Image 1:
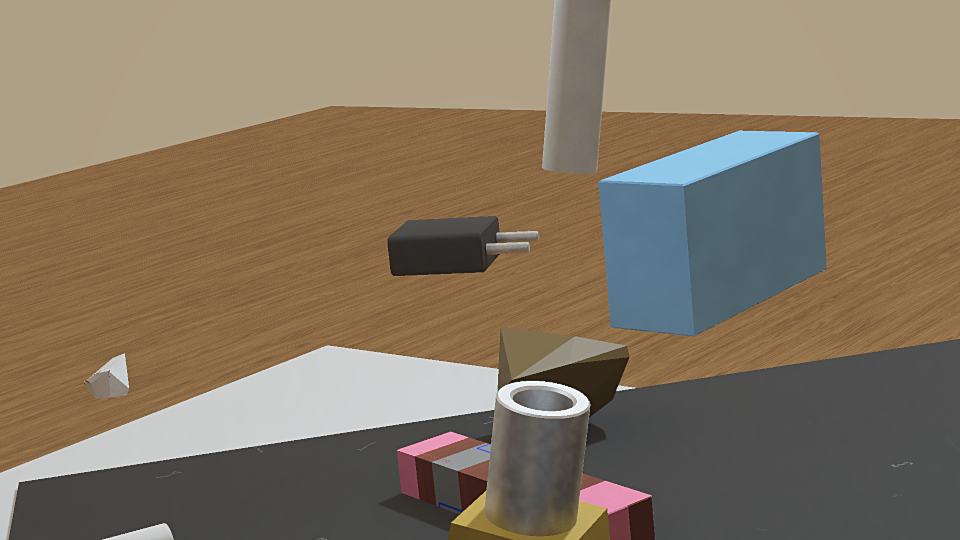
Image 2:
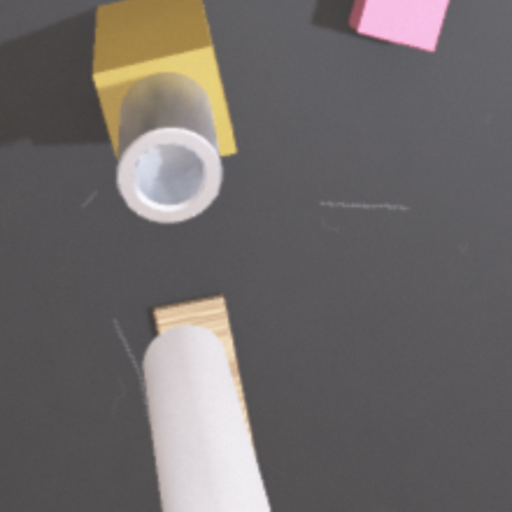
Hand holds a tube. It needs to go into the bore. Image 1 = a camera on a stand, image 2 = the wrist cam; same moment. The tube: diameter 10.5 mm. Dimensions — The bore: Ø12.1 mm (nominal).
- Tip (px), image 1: (569, 169)
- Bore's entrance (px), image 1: (543, 398)
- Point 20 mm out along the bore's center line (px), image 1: (553, 303)
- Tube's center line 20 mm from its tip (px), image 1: (577, 64)
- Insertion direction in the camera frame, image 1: [-0.09, 0.95, 0.31]
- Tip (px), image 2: (184, 362)
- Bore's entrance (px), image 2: (169, 177)
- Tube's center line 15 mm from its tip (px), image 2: (202, 446)
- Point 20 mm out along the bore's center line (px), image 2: (173, 241)
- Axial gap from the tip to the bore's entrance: 46.9 mm
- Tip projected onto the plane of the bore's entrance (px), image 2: (172, 176)
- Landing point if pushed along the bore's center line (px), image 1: (544, 397)
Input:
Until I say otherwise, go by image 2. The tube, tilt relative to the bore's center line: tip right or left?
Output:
Left
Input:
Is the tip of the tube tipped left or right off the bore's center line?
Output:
Left
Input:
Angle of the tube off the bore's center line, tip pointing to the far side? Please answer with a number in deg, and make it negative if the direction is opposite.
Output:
5
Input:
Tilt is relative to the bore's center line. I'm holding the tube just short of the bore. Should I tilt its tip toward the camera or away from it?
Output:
Toward the camera.
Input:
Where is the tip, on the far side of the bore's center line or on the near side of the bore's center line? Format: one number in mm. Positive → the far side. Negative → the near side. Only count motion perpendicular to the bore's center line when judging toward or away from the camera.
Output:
0.0
